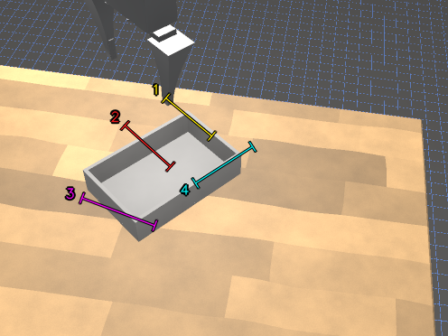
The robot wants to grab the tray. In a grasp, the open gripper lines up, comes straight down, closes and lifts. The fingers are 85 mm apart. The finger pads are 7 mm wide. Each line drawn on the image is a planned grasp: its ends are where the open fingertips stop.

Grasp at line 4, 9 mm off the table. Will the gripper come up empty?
No
